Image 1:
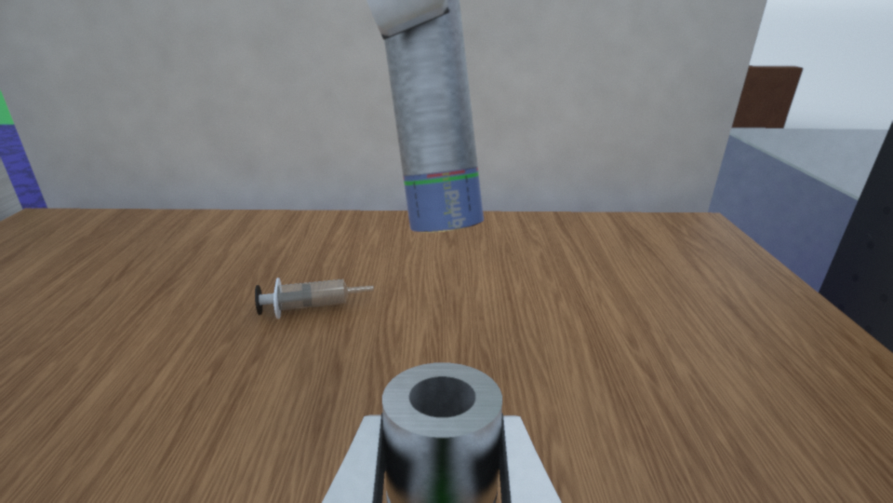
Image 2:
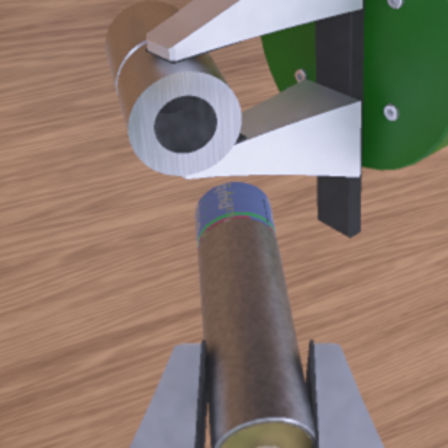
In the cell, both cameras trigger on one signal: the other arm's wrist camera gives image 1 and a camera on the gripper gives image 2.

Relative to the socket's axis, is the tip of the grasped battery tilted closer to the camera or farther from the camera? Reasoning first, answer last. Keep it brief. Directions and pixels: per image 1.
If it were straight, the grasped battery would be seen about 73° from end-on
It's seen about 82° from end-on
Its tail end leans 82 - 73 = 9° farther from the camera, so its tip points closer to the camera
Answer: Closer
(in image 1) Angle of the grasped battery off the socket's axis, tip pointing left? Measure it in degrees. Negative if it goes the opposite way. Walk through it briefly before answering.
Tip at [447, 226]
30 mm back along its center line: [427, 63]
If it were straight, that would be at [448, 59]
The difference has a component of 21.8 px left
At about 5.63 px/mm, that's 21.8 / 5.63 = 3.9 mm
Its tail end leans asin(3.9 / 30) = 7° that way, so its tip points right
Answer: -7
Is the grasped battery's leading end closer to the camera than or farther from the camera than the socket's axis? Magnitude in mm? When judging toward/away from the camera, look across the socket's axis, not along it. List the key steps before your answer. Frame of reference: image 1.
Image 1: tip at [447, 226], socket at [442, 395]
Image 2: tip at [233, 210], socket at [186, 124]
Let g be the gap along the axis, d the offset away from image 1's camera, and s the offset to the right in image 1
s ≈ 0.8 mm
In image 1 it looks 31.5 mm out along the axis: 0.81 g + 0.59 d = 31.5
In image 2 it looks 1.7 mm across the axis (right is positive): -0.96 d + 0.29 s = 1.7
Solving: g = 40.0 mm, d = -1.5 mm
Answer: Closer, 1.5 mm
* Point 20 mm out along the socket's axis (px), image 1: [442, 315]
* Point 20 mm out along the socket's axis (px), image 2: [203, 165]
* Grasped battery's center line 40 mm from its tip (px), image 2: [256, 391]
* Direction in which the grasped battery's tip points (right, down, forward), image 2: [-0.14, -0.50, 0.85]
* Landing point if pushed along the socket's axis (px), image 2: [192, 120]
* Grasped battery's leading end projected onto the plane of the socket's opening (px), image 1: [445, 400]
